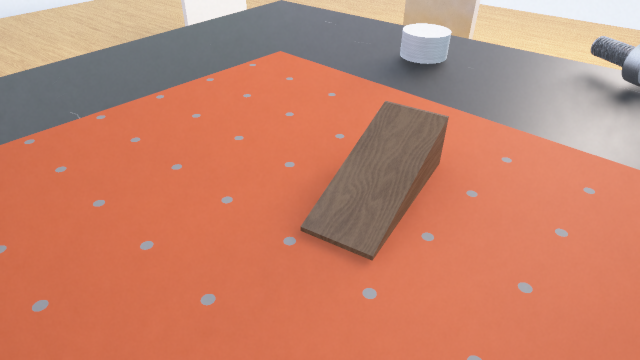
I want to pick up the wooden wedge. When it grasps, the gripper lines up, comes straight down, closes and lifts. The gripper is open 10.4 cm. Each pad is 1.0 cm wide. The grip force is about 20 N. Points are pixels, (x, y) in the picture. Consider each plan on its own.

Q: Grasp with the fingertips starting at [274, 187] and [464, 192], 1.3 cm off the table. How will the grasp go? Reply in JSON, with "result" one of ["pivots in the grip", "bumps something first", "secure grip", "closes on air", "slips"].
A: {"result": "slips"}

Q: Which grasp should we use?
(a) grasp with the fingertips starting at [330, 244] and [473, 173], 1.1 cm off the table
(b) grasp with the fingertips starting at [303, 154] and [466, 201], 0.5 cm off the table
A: (b)

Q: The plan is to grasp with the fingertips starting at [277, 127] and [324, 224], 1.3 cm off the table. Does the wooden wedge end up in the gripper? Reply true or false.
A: false

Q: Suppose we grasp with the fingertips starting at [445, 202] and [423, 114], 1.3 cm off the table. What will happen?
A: It slips out as the fingers close.

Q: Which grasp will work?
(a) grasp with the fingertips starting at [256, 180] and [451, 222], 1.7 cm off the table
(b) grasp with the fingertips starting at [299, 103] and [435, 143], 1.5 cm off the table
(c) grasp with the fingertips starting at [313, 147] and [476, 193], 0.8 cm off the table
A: (c)

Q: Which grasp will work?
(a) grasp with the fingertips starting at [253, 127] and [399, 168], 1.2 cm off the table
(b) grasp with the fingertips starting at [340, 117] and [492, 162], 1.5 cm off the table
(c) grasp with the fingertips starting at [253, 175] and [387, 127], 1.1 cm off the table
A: (b)

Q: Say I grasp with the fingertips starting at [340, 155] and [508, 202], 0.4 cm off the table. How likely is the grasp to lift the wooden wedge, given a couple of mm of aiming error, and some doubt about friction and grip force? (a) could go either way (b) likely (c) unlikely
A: b

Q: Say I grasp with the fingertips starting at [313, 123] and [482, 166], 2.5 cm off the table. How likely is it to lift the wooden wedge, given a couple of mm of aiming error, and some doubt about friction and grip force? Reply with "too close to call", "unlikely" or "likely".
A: too close to call
